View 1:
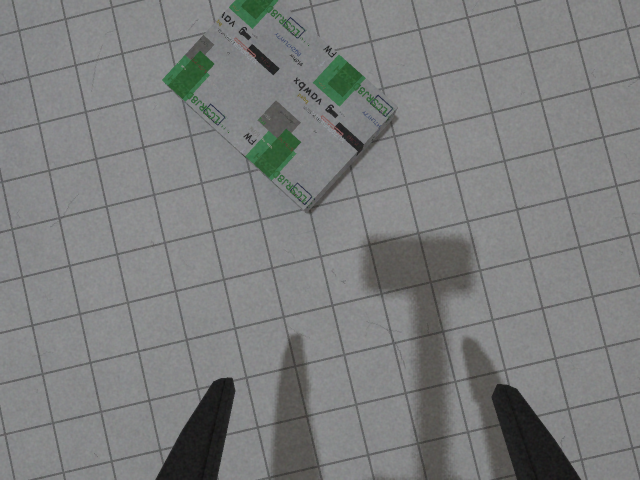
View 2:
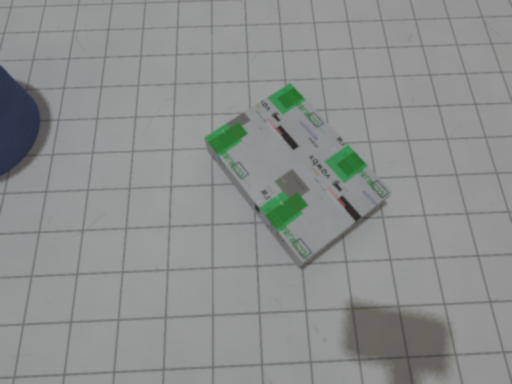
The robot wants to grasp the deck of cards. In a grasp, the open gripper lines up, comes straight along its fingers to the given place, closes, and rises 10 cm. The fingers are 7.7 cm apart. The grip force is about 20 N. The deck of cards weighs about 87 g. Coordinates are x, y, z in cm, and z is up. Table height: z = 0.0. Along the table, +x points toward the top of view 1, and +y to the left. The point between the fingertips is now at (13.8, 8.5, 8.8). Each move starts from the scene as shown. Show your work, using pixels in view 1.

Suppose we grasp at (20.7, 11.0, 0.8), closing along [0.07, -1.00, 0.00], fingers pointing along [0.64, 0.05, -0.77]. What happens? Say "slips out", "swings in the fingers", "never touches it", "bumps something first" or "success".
Open fingertips: (222, 199) and (379, 187)
Their height above the table: 0.8 cm
Way in: clear.
The fingers overlap it by 1.3 cm from their tips.
They meet a corner or a slope.
That's too steep for friction to hold.
Answer: slips out

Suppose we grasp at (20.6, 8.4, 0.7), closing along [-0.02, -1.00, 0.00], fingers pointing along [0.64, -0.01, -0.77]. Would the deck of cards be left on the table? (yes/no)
Open fingertips: (274, 195) and (431, 197)
Their height above the table: 0.7 cm
Way in: clear.
The fingers overlap it by 1.3 cm from their tips.
They only catch its edge, so the first finger pushes it aside.
Answer: yes

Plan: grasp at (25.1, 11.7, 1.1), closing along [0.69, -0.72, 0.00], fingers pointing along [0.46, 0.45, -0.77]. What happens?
Open fingertips: (227, 156) and (342, 47)
Their height above the table: 1.1 cm
Way in: clear.
The fingers overlap it by 1.2 cm from their tips.
Width at the pads: 6.5 cm
Once gripped, the pads press on it about 5° from head-on.
Weight: about 87 g
Center of mass: (281, 100)
The pads can hold that.
Answer: It's held firmly, and lifts cleanly.

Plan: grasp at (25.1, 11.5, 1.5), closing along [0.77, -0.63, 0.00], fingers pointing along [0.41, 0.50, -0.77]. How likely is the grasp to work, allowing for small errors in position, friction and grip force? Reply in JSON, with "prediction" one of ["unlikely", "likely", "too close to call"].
Open fingertips: (236, 162) and (339, 37)
Their height above the table: 1.5 cm
Way in: clear.
The fingers overlap it by 0.7 cm from their tips.
Width at the pads: 6.5 cm
Once gripped, the pads press on it head-on.
Weight: about 87 g
Center of mass: (281, 100)
The pads can hold that.
Answer: {"prediction": "likely"}

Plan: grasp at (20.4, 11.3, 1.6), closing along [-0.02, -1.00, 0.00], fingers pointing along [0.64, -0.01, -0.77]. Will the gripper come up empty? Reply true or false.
Open fingertips: (210, 197) and (374, 199)
Their height above the table: 1.6 cm
Way in: clear.
The fingers overlap it by 0.5 cm from their tips.
They meet a corner or a slope.
That's too steep for friction to hold.
Answer: true

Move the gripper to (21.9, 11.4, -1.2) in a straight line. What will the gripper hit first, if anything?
Path of the gripper's tip: (362, 386) to (294, 177)
Height above the table: 8.8 cm to -1.2 cm
After 11.4 cm, a finger hits the table at (221, 198).
Answer: The table

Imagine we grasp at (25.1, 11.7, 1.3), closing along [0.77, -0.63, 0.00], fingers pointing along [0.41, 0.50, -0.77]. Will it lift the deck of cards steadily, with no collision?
Open fingertips: (234, 163) and (335, 40)
Their height above the table: 1.3 cm
Way in: clear.
The fingers overlap it by 1.0 cm from their tips.
Width at the pads: 6.5 cm
Once gripped, the pads press on it head-on.
Weight: about 87 g
Center of mass: (281, 100)
The pads can hold that.
Answer: Yes.

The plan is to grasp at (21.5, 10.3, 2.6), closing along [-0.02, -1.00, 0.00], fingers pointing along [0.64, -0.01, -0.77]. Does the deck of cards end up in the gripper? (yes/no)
Open fingertips: (226, 169) and (398, 171)
Their height above the table: 2.6 cm
Way in: clear.
Between the pads: nothing. They close 0.8 cm short of it.
Answer: no
